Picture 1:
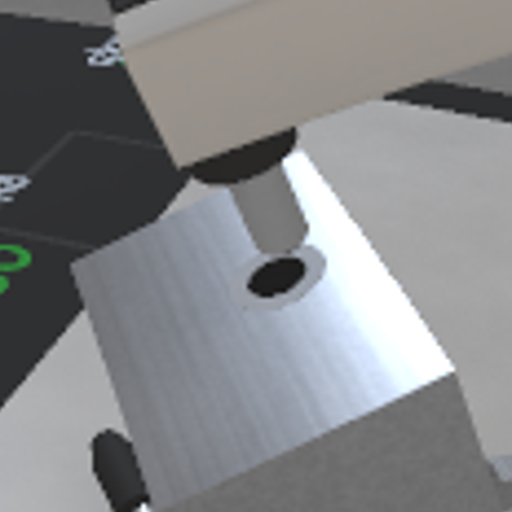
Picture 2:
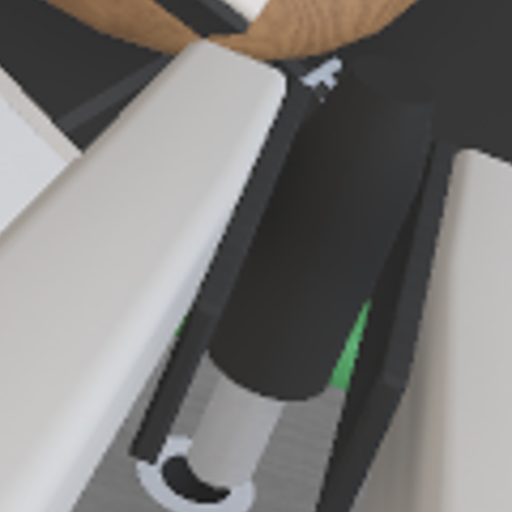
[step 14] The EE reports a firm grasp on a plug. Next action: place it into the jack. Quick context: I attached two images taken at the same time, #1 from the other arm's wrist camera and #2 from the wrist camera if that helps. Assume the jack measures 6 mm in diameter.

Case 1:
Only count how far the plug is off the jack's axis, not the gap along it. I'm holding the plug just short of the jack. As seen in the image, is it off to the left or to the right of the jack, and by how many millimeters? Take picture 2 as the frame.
To the right, 1 mm

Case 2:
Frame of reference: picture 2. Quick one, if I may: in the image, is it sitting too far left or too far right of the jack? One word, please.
right

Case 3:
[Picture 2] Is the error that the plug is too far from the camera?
No
